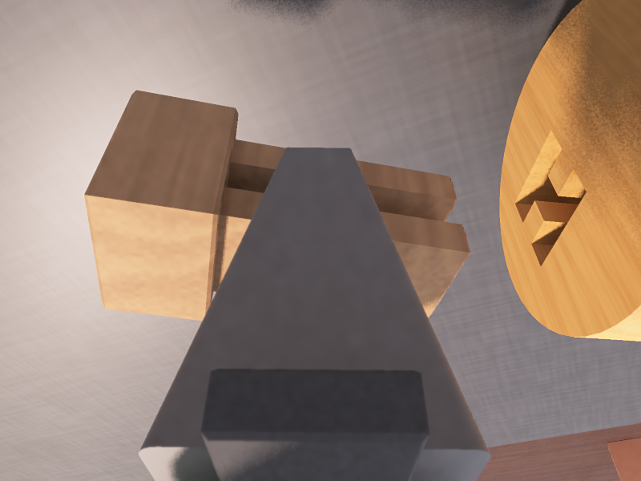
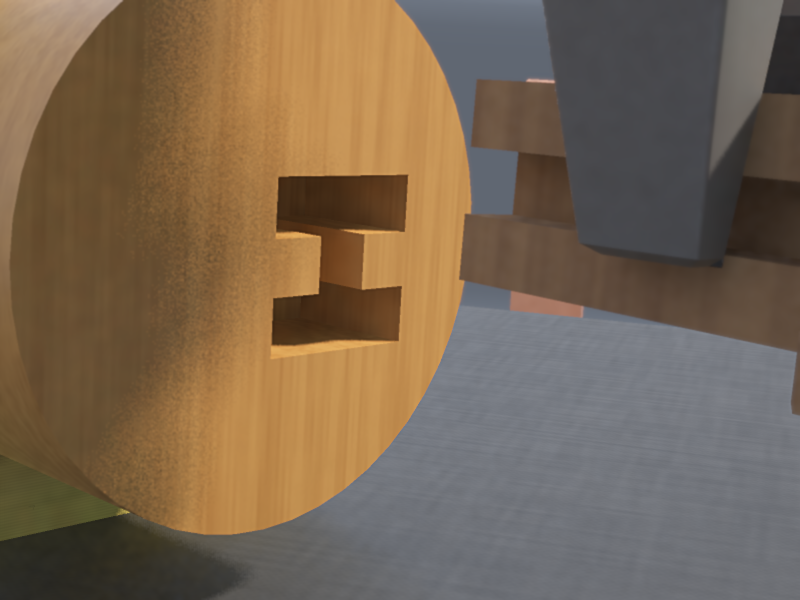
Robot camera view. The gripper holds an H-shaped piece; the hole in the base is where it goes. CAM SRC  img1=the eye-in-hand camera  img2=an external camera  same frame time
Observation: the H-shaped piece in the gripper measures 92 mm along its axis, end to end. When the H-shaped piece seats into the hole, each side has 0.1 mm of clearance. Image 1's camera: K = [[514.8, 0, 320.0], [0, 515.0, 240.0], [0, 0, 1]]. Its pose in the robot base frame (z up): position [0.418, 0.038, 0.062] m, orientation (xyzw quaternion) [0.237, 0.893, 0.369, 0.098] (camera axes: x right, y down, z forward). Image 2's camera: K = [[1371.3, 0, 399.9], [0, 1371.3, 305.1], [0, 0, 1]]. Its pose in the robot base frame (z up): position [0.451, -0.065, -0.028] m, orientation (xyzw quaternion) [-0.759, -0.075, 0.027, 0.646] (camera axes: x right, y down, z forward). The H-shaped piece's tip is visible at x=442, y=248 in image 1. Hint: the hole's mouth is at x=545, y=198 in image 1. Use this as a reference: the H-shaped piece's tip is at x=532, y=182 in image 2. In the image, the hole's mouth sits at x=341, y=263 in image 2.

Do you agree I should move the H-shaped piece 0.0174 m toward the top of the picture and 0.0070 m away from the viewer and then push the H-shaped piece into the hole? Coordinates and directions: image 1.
Not yet. Tilt the H-shaped piece's tail end 4° toward the bottom of the picture and 4° away from the viewer, pivoting on its leading end. Then make that move, and slide it straight in.
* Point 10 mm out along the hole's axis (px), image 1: x=514, y=195
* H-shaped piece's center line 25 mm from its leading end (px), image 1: x=359, y=235
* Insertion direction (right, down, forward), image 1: [0.99, 0.08, 0.08]
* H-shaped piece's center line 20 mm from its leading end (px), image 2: x=630, y=195
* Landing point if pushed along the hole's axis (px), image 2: x=382, y=164
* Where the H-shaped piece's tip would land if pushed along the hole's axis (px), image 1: x=551, y=256
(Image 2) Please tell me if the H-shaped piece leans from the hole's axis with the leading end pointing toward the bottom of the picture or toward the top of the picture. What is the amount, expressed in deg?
Up, 1°
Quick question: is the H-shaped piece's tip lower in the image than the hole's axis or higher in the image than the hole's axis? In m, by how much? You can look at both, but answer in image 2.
Higher, 0.0178 m
